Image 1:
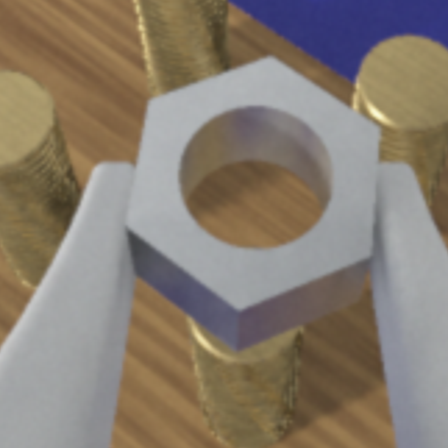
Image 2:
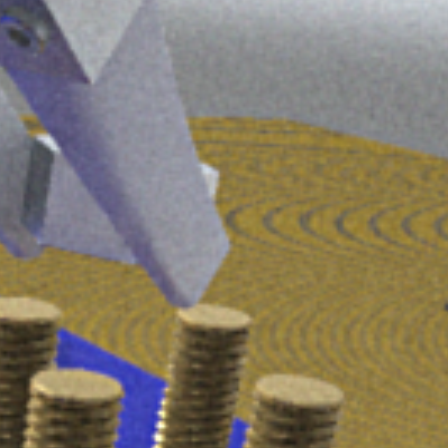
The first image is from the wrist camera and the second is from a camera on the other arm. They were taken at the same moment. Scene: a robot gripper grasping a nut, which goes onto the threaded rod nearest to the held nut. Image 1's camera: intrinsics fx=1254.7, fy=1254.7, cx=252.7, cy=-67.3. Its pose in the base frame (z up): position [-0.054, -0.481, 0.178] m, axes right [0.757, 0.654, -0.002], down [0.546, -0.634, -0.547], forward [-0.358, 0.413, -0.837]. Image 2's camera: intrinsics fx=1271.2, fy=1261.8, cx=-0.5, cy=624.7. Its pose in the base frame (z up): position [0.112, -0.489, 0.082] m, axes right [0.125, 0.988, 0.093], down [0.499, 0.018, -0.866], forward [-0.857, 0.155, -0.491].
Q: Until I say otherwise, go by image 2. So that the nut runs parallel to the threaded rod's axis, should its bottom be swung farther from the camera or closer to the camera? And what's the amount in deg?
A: farther, 1°

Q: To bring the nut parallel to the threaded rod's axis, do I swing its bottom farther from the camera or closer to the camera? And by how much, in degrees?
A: farther, 1°

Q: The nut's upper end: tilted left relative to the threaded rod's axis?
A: no

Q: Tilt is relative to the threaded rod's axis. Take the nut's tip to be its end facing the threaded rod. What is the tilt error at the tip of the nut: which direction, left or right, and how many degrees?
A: Left, 3°

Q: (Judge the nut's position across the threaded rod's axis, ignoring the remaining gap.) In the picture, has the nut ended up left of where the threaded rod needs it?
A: No

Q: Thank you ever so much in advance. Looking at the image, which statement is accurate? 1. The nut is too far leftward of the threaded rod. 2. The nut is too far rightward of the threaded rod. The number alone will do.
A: 2
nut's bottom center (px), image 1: [252, 225]
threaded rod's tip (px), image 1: [245, 301]
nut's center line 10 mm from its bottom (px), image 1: [255, 189]
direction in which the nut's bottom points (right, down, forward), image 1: [-0.03, 0.59, 0.81]
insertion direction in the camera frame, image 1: [0.00, 0.55, 0.84]
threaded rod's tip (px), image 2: [77, 382]
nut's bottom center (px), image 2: [108, 243]
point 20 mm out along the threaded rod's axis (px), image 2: [93, 261]
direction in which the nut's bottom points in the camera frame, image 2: [-0.15, 0.87, 0.47]
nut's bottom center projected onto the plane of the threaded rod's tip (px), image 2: [89, 382]
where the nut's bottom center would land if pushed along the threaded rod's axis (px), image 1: [253, 287]

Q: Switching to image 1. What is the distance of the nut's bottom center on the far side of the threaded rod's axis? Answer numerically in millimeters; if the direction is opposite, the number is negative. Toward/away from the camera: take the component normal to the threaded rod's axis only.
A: 1.9
